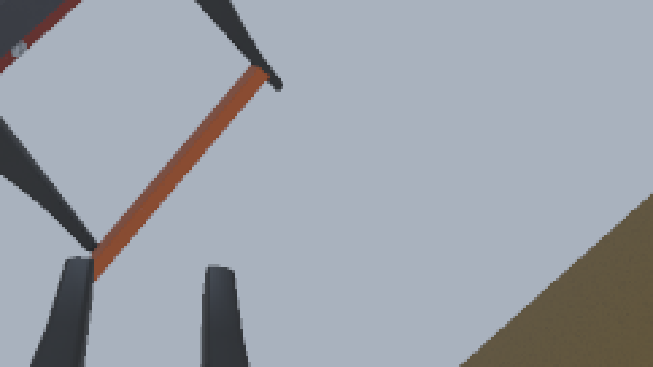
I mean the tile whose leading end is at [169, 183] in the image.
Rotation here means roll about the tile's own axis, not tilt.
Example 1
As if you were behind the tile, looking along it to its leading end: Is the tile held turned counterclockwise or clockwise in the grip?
Clockwise
